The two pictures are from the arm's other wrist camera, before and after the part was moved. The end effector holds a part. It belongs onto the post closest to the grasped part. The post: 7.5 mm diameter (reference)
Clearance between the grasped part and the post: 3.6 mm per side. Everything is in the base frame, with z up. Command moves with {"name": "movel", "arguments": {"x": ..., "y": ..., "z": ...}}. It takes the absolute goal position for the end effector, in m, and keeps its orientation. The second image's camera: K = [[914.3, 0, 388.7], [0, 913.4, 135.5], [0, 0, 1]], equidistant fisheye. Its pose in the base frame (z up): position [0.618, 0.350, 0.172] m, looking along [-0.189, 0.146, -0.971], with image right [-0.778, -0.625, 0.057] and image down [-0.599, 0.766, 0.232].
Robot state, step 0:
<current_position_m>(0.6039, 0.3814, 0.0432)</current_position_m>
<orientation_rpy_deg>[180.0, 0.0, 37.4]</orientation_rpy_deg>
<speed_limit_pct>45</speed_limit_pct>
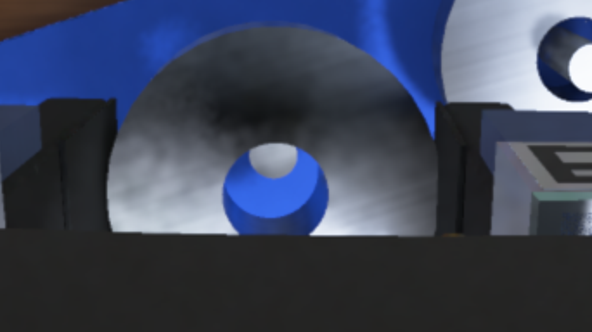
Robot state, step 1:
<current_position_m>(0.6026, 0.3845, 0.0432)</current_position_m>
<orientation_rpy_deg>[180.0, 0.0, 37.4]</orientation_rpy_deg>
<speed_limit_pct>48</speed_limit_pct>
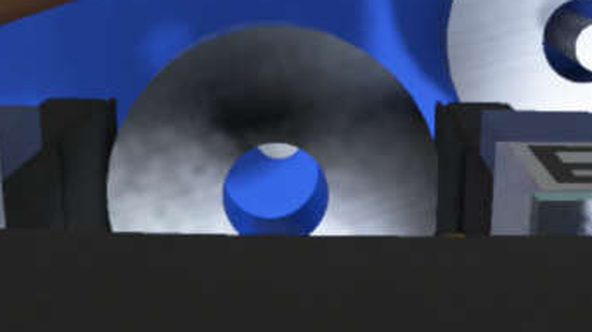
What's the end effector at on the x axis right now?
0.6026 m
